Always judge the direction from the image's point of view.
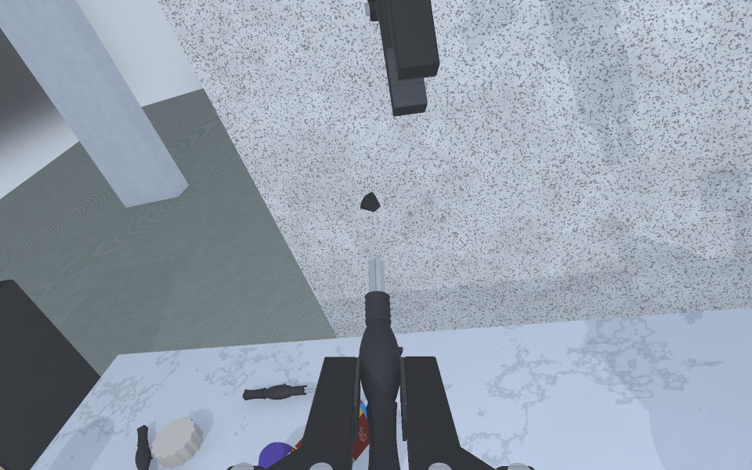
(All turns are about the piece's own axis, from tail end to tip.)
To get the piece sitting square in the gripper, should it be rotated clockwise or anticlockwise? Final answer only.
anticlockwise
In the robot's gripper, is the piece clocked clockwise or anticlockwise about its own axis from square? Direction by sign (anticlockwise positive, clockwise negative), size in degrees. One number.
-12.3
